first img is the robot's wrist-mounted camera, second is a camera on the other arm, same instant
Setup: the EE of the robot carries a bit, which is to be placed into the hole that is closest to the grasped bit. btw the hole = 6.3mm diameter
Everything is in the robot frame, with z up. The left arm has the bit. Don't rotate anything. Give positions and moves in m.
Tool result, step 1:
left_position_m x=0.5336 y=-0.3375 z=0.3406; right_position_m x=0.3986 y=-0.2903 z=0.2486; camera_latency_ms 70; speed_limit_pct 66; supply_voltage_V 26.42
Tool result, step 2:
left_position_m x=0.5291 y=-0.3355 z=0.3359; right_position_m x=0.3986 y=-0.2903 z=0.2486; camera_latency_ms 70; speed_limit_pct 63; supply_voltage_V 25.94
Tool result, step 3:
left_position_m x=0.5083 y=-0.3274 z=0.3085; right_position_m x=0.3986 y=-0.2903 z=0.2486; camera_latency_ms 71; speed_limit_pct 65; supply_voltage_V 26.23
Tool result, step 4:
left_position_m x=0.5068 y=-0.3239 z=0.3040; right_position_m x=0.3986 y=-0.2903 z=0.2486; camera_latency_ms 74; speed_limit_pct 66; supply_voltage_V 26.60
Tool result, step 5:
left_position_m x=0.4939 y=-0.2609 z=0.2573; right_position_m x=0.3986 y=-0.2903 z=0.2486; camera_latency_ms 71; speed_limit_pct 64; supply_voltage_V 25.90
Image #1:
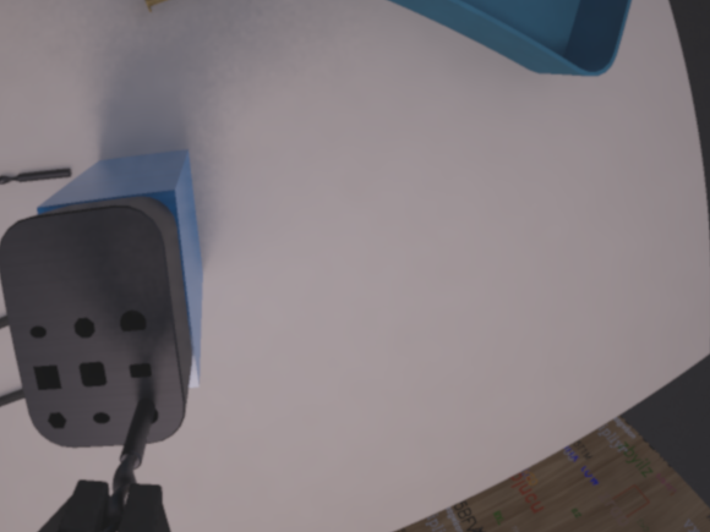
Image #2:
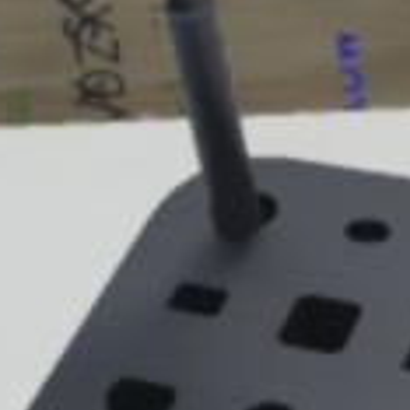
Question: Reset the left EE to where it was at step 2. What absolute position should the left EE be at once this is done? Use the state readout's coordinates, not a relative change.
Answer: x=0.5291 y=-0.3355 z=0.3359
